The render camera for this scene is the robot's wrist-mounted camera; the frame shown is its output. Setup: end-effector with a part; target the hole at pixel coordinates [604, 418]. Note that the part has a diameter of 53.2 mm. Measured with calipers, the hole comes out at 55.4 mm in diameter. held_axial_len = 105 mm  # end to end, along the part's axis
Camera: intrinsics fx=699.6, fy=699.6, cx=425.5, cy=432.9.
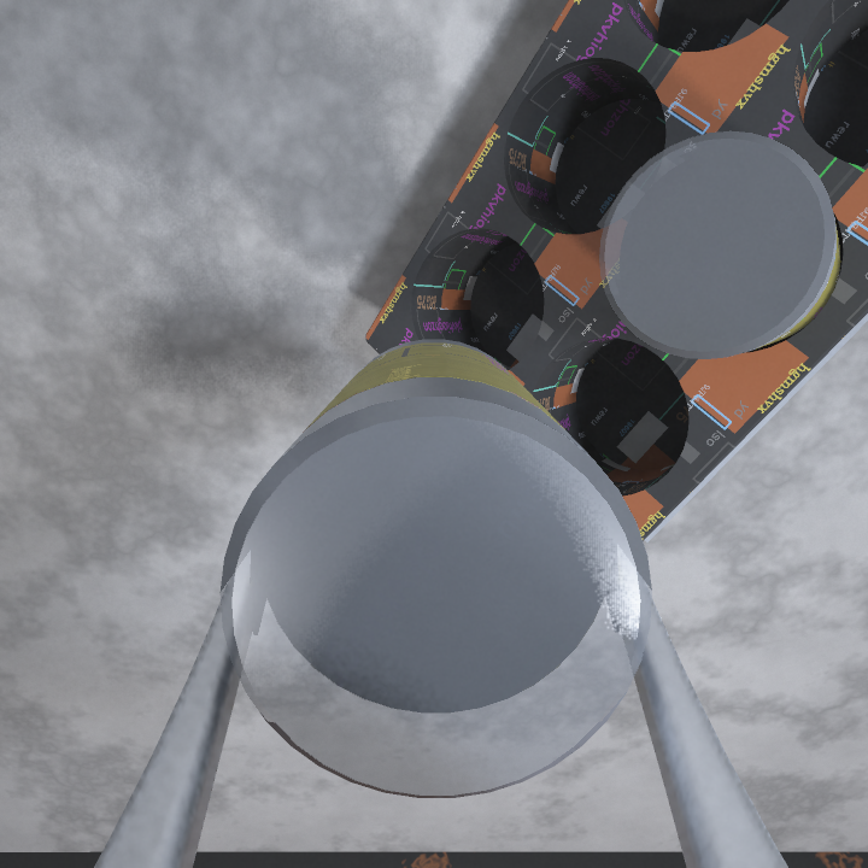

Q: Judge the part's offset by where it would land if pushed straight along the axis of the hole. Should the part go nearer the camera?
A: Yes
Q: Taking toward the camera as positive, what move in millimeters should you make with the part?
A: 20.4 mm
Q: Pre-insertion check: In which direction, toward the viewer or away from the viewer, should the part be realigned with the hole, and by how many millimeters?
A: Toward the viewer, 20.4 mm
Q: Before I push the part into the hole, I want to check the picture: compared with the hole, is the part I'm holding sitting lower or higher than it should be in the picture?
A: higher
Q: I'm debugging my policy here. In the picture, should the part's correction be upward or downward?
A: Downward
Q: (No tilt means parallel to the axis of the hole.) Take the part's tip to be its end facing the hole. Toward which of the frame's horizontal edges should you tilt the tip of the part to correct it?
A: Toward the bottom edge
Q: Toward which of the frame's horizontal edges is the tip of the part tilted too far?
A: Toward the top edge
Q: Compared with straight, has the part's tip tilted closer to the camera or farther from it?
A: Farther from the camera.
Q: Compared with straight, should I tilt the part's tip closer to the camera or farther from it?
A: Closer to the camera.
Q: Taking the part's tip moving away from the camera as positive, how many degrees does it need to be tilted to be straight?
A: -28°
